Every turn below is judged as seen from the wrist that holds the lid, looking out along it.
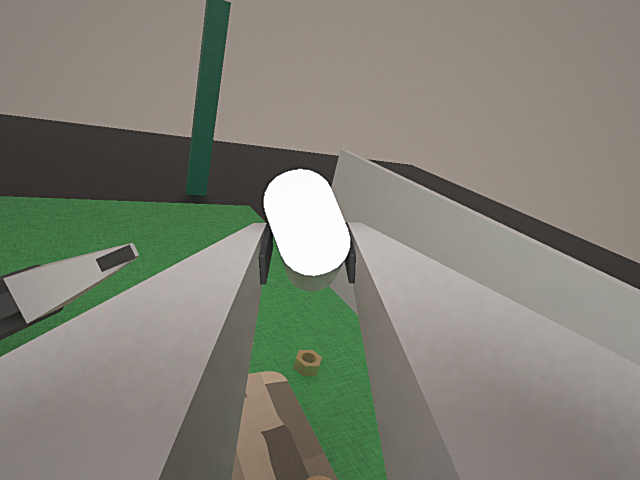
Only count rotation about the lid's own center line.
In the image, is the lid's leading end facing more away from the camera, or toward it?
Away

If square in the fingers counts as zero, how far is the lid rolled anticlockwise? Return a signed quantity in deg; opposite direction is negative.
+20
